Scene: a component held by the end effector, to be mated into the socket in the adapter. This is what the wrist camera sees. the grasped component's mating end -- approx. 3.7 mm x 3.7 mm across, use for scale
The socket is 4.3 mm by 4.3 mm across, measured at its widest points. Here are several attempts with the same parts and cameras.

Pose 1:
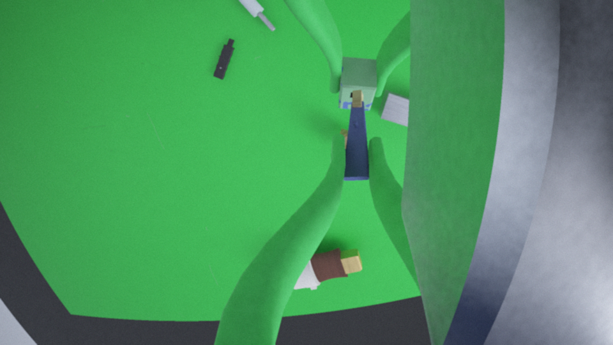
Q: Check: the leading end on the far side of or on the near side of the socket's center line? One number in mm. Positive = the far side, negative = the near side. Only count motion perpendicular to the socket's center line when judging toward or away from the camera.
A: -8
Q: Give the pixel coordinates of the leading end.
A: (357,92)
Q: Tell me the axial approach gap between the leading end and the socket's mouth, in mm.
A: 3

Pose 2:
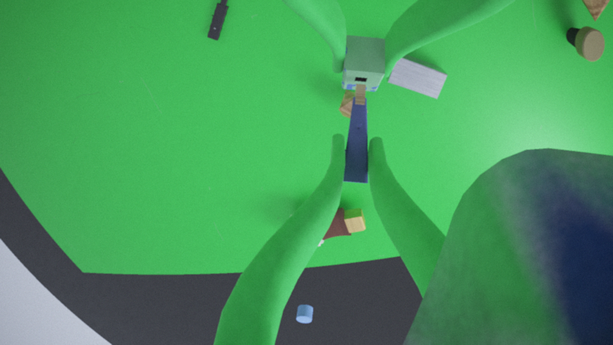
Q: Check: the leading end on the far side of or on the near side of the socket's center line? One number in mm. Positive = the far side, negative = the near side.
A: 0
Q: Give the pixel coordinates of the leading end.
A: (360,85)
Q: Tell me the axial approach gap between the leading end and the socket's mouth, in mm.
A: 3

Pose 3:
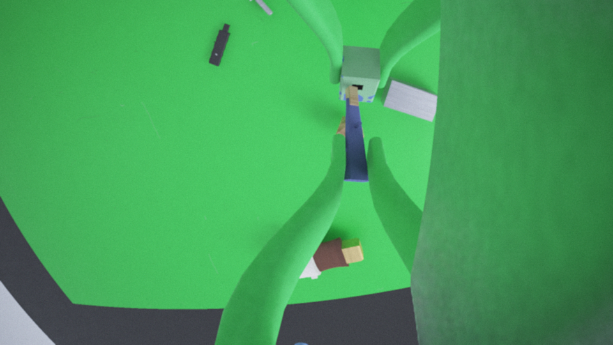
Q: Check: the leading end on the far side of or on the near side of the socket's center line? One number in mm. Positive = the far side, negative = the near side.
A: -2
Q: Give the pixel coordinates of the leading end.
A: (351,88)
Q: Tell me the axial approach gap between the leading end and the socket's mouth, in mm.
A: 2

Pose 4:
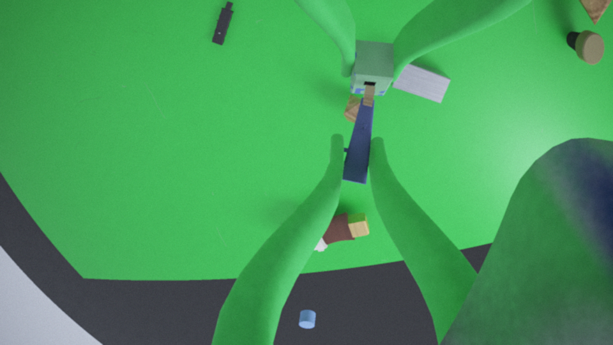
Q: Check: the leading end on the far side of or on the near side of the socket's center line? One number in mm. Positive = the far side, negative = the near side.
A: -1
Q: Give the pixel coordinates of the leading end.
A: (370,87)
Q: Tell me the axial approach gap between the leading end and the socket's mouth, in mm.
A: 2

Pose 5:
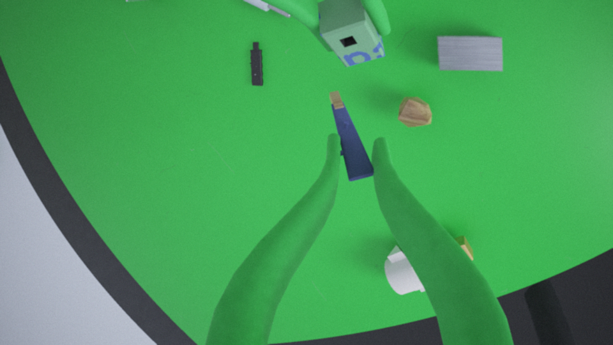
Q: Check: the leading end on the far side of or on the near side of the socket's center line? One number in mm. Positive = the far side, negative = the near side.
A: +33
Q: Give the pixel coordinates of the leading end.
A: (333,93)
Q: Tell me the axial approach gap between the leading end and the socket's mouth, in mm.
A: 1

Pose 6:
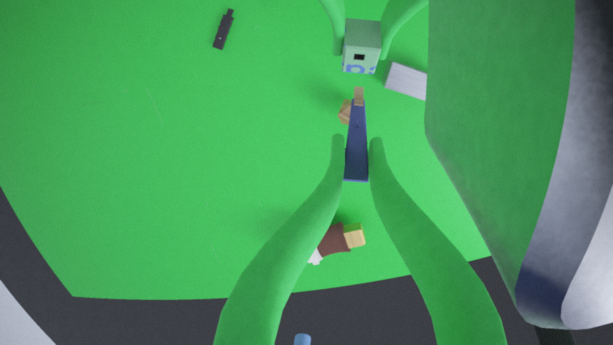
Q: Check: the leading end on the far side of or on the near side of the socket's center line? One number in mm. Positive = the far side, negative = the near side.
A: 0
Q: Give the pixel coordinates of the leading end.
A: (358,88)
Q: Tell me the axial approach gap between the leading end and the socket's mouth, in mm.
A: 15

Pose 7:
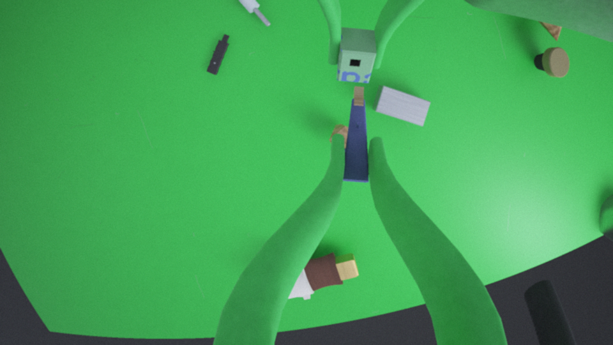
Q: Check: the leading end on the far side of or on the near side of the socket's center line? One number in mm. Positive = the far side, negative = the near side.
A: -3
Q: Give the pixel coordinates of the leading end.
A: (358,88)
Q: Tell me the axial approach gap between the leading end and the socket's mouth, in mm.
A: 17

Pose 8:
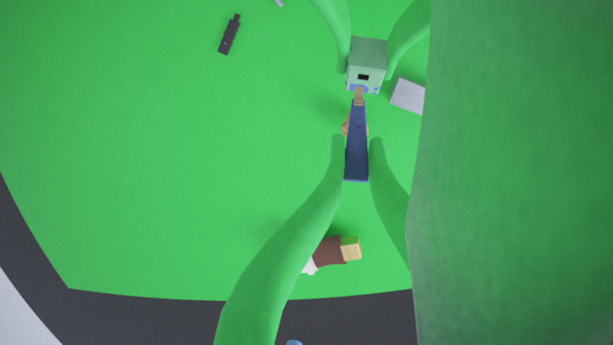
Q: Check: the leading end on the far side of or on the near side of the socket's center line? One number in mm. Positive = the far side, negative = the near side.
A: 0
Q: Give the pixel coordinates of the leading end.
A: (358,88)
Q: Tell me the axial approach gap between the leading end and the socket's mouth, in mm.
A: 5
